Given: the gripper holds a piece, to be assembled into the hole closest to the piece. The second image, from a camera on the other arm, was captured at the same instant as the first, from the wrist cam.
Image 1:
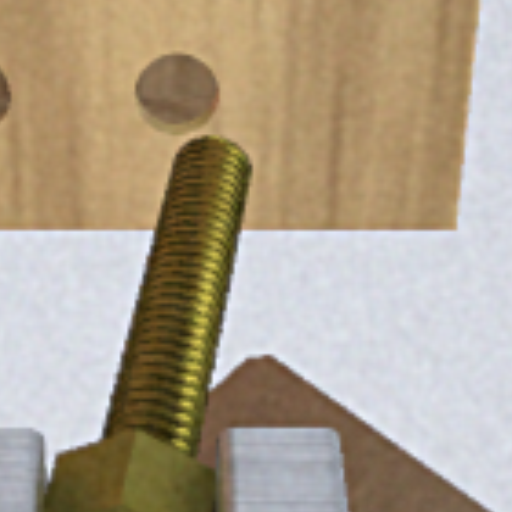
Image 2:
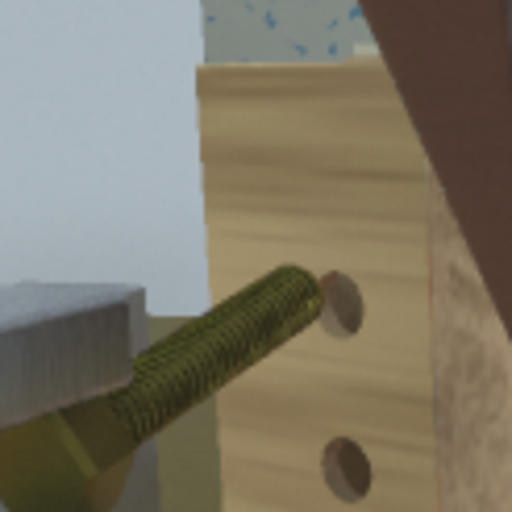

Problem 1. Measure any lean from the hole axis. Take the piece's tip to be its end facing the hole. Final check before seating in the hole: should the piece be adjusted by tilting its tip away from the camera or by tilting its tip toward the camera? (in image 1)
It should be adjusted by tilting its tip 14° away from the camera.

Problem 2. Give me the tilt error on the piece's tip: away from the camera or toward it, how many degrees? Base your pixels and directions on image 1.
Toward the camera, 14°

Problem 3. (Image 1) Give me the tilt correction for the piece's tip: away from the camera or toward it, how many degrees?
Away from the camera, 14°

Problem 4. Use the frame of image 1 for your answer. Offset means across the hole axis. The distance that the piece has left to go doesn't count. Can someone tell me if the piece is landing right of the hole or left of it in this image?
It's landing right of it.

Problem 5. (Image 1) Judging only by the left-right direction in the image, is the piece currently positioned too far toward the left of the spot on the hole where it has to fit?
No

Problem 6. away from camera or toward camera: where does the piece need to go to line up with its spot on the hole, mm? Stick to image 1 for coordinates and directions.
toward camera, 3.8 mm

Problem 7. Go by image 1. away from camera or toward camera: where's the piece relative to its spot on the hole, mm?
away from camera, 3.8 mm

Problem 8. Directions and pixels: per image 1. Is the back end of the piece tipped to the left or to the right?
left

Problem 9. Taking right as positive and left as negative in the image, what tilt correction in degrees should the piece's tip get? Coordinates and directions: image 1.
-10°
